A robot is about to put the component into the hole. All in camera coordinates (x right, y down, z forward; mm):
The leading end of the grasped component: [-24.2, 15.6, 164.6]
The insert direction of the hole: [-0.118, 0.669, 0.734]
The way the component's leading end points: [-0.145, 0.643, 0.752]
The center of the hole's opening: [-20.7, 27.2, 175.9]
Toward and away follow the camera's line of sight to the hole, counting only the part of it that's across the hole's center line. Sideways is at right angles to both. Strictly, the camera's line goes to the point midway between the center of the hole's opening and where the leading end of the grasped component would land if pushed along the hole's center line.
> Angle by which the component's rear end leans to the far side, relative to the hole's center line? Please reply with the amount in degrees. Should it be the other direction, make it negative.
-2

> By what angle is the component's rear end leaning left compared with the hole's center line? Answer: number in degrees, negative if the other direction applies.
-1

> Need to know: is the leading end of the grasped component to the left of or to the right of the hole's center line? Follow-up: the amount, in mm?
5 mm left

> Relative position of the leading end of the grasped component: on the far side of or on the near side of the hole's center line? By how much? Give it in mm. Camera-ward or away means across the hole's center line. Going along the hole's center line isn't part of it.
1 mm to the far side
